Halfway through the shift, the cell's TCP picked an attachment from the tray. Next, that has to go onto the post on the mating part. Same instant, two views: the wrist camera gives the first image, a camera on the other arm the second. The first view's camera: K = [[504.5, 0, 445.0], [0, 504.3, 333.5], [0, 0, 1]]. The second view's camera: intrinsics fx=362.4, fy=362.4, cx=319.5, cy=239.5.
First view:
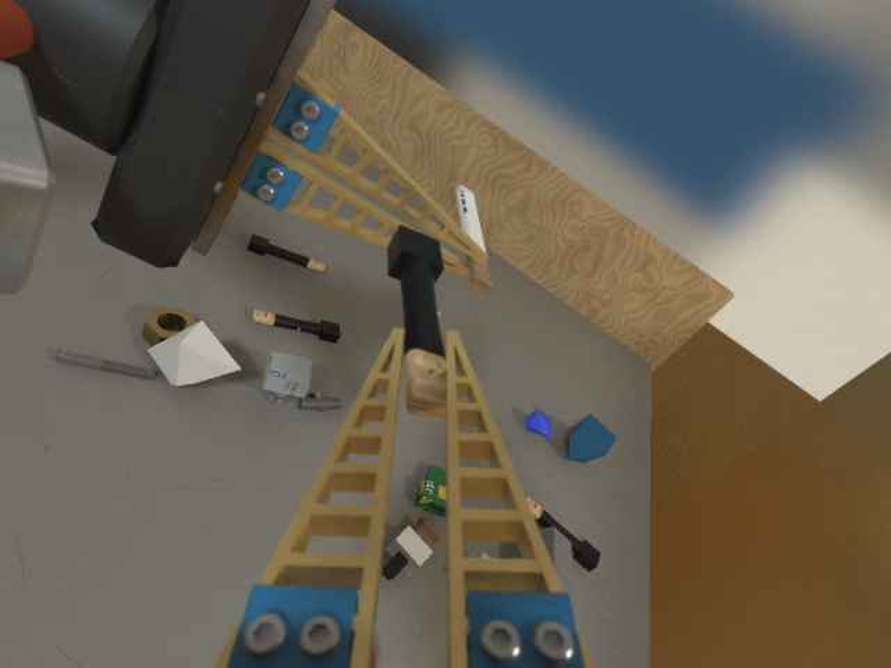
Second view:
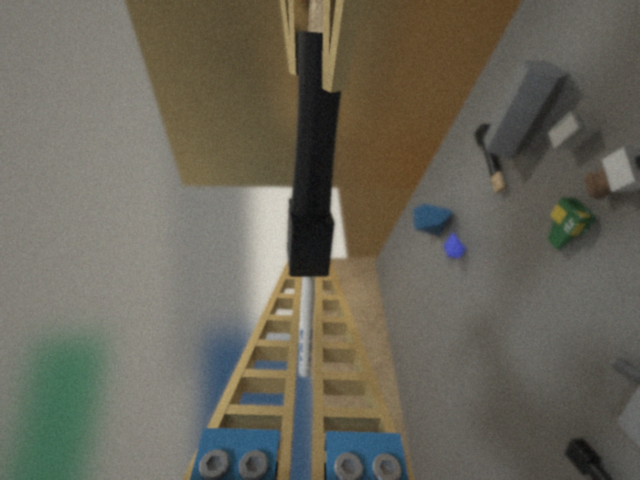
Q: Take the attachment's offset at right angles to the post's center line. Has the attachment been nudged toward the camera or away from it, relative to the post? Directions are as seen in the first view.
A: Toward it
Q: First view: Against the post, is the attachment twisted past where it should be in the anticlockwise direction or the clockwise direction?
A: anticlockwise
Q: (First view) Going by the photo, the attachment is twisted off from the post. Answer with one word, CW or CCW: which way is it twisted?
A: CCW
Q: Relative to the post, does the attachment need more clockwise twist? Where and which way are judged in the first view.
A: Yes.
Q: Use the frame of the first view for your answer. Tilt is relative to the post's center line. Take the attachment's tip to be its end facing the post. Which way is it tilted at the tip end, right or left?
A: left
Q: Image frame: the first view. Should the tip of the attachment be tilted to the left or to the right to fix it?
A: The tip should be tilted to the right.
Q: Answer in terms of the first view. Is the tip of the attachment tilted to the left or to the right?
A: The tip is tilted to the left.
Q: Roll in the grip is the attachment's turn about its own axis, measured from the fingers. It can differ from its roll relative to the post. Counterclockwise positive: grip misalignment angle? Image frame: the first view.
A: -26°
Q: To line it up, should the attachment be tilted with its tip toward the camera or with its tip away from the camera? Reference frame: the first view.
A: Tilt it 5° with its tip away from the camera.
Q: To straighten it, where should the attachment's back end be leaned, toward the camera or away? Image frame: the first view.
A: It should be leaned toward the camera.
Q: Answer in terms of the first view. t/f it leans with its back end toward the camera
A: false
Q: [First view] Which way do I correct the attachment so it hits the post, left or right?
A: right
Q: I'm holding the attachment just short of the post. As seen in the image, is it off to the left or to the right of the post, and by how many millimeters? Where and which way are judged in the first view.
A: To the left, 25.2 mm
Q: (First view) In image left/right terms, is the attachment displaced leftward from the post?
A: Yes
